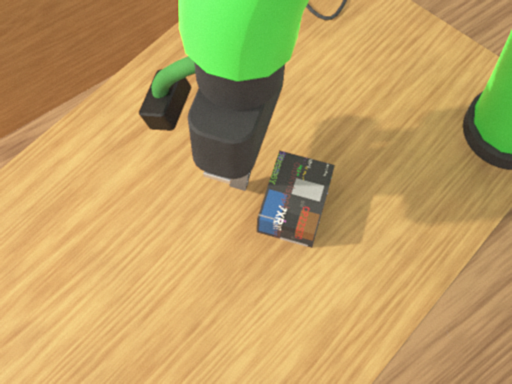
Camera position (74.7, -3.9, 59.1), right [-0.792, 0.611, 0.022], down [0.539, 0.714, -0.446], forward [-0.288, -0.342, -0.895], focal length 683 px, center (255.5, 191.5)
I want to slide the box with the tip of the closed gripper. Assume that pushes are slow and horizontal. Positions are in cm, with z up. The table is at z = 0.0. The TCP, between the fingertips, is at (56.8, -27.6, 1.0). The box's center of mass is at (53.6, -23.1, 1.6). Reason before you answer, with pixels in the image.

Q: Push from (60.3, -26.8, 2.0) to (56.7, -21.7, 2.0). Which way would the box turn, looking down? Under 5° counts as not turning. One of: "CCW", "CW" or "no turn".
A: Center of mass: (295, 198)
Path: (214, 207) to (279, 225)
Looking along the push, its line passes 3.3 cm right of the center of mass.
Pushing on the right turns it counterclockwise.
Answer: CCW
